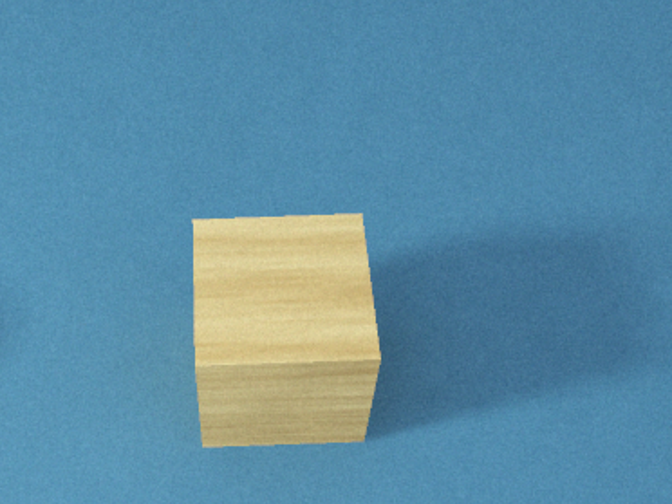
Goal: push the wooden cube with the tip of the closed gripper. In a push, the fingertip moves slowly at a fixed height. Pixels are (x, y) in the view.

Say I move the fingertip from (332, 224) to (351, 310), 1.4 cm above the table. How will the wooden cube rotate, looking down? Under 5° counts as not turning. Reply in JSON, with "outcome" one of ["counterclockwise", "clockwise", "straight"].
{"outcome": "clockwise"}
